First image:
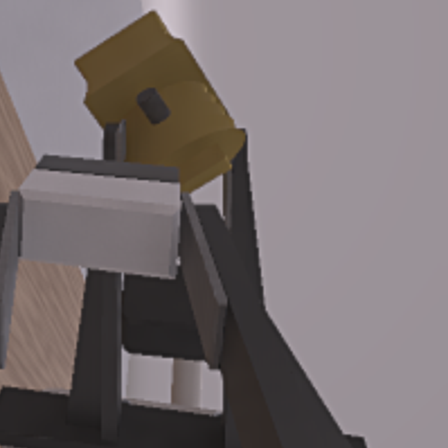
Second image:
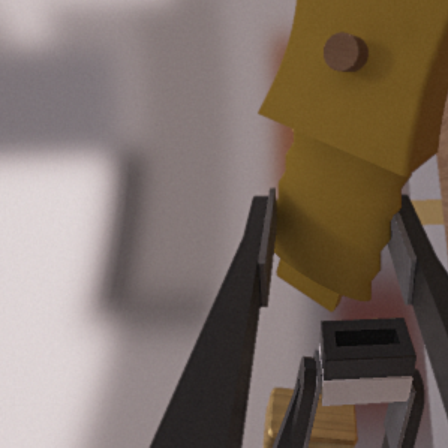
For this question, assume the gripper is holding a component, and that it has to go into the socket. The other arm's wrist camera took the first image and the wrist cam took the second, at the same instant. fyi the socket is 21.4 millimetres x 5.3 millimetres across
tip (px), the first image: [198, 182]
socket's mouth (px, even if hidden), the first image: [108, 190]
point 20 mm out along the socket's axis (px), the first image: [116, 163]
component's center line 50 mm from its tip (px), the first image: [157, 107]
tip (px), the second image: [306, 290]
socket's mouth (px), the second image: [366, 337]
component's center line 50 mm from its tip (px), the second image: [354, 129]
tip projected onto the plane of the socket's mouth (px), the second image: [303, 358]
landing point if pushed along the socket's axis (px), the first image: [205, 226]
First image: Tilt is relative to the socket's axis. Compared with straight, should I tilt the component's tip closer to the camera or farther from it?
Closer to the camera.
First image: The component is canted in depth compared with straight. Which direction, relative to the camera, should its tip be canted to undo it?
Toward the camera
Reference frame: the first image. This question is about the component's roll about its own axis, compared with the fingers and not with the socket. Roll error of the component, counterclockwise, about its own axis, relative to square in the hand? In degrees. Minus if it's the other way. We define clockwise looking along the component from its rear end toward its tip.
-30.6
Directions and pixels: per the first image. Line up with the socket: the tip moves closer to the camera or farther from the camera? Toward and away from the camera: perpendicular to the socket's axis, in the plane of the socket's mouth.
closer
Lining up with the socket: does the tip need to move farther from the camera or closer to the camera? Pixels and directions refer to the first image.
closer
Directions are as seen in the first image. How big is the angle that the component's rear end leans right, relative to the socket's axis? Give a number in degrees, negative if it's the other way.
-14.2
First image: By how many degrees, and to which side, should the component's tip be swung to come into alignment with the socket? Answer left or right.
14.2 degrees, left
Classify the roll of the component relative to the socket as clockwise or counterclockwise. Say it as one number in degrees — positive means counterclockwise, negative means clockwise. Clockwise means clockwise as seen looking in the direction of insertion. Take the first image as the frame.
-35.5
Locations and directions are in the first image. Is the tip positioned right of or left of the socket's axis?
right
